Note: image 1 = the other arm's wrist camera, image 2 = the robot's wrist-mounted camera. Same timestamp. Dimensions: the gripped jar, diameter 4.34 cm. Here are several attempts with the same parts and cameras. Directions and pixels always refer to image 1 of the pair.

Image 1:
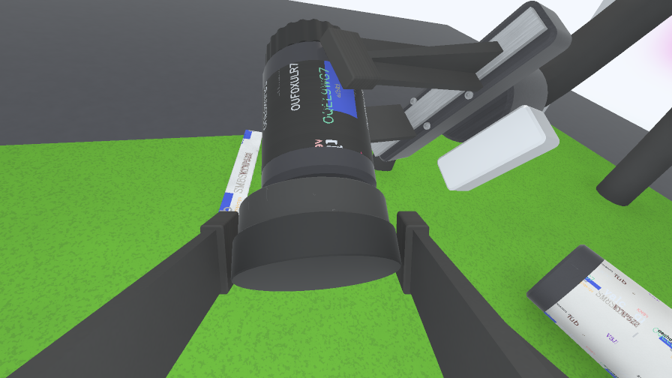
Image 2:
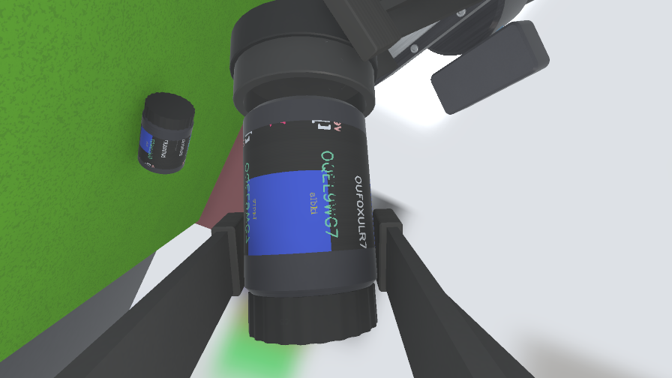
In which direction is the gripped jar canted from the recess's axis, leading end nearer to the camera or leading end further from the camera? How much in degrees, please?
2° further

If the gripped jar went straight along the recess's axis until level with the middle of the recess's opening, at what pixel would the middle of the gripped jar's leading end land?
[321, 211]

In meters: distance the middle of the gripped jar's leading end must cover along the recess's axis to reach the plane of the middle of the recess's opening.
0.0059 m

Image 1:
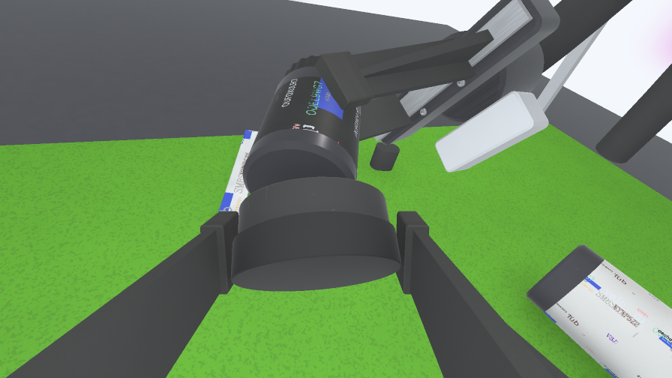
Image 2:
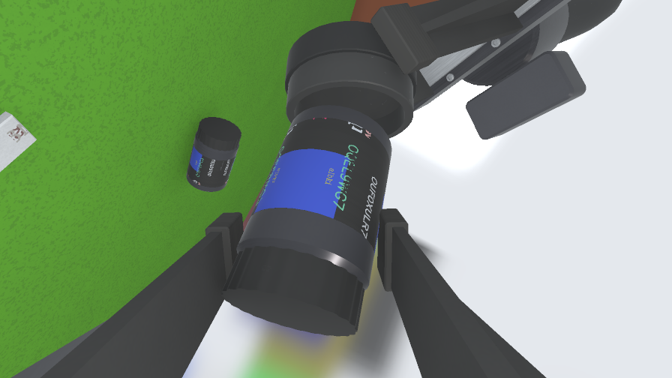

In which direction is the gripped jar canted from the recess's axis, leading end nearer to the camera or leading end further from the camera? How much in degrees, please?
18° nearer

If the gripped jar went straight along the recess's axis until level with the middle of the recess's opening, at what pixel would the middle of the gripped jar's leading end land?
[299, 212]

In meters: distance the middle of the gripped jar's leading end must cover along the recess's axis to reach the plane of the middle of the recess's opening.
0.0091 m

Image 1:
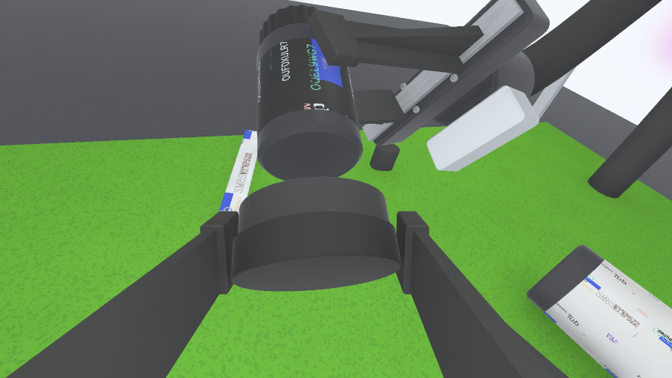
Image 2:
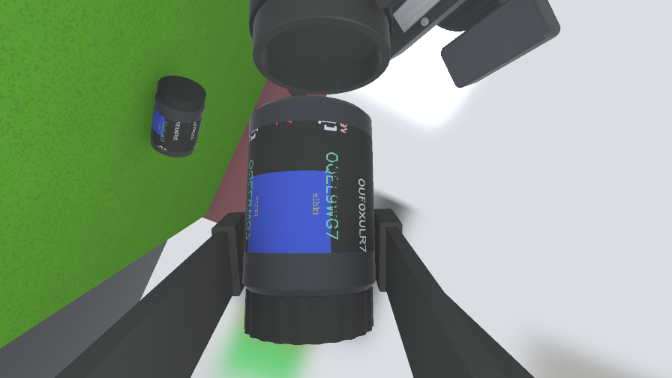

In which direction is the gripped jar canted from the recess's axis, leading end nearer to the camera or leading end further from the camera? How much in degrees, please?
1° nearer

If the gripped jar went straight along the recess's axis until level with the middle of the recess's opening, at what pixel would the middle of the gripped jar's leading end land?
[315, 214]

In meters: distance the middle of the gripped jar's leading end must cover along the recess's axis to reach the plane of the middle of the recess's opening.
0.0238 m

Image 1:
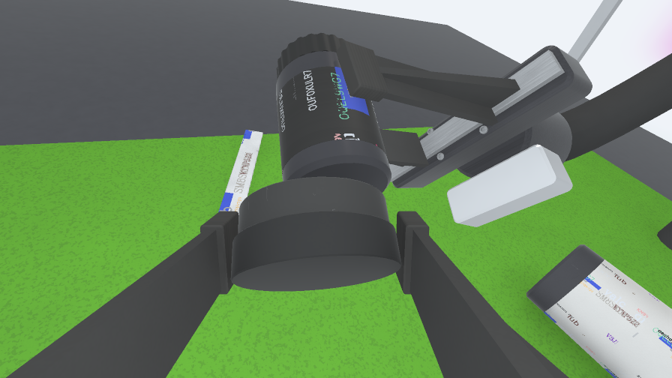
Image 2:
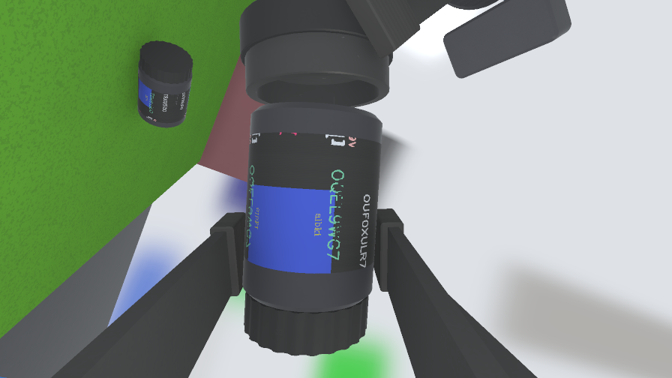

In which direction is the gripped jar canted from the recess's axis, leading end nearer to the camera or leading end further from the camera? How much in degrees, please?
3° nearer

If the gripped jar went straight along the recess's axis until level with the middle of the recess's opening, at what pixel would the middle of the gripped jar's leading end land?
[341, 214]

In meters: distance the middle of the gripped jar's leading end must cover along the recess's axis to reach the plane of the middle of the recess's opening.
0.0098 m
